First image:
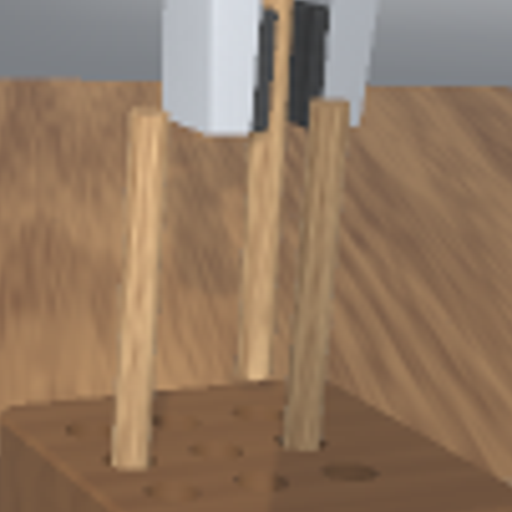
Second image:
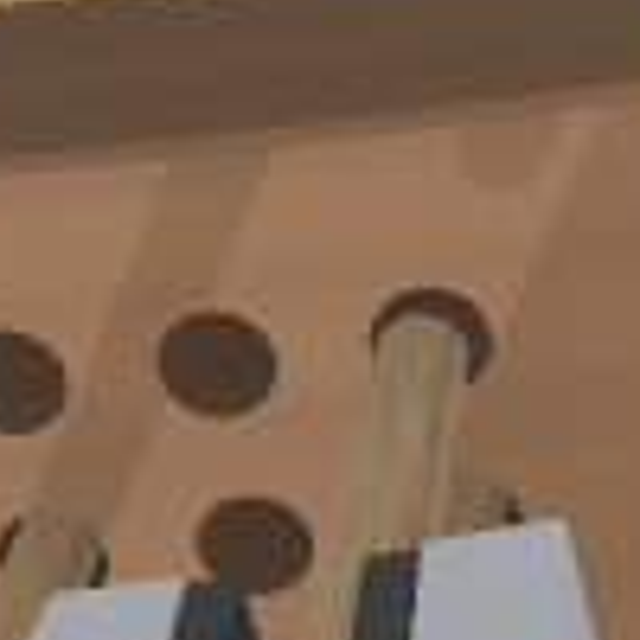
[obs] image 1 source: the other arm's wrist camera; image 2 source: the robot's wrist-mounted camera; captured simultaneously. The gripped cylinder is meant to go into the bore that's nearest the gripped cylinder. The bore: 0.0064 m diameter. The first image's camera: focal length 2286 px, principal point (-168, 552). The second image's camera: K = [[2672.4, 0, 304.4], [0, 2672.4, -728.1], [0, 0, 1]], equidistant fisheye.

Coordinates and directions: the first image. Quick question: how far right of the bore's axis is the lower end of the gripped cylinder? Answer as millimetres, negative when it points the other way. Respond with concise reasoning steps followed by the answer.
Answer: Leading end at (254, 373), bore at (257, 413)
Gap along the axis ≈ 4.7 mm
Pushed straight in, it lands at (251, 409)
Its miss has a component of 5.7 px left
Scale that way ≈ 8.11 px/mm
Offset = 5.7 / 8.11 = 0.7 mm
So: -0.7

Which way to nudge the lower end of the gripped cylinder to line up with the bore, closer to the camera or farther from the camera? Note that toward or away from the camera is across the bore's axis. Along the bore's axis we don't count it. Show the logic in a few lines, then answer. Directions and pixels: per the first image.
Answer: The first image: leading end at (254, 373), bore at (257, 413)
The second image: leading end at (422, 354), bore at (430, 342)
Let g be the gap along the axis, d the offset away from the first image's camera, and s the offset to the right in the first image
s ≈ -0.7 mm
In the first image it looks 4.9 mm out along the axis: 0.95 g + 0.31 d = 4.9
In the second image it looks 0.6 mm out along the axis: 0.45 g - 0.87 d + 0.21 s = 0.6
Solving: g = 4.7 mm, d = 1.5 mm
So: closer

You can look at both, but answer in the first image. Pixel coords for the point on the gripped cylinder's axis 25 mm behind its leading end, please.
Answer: (264, 176)

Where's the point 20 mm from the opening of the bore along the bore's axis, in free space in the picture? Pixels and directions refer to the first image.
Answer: (269, 257)

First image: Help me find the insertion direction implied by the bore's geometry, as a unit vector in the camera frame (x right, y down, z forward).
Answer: [-0.01, 0.93, 0.37]

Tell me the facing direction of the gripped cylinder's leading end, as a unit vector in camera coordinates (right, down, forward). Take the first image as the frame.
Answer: [0.02, 0.92, 0.38]

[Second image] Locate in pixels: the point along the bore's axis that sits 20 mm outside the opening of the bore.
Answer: (403, 533)

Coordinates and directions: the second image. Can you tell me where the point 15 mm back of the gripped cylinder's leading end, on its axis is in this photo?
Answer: (391, 501)

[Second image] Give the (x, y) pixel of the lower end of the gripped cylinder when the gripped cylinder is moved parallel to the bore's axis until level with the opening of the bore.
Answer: (427, 314)
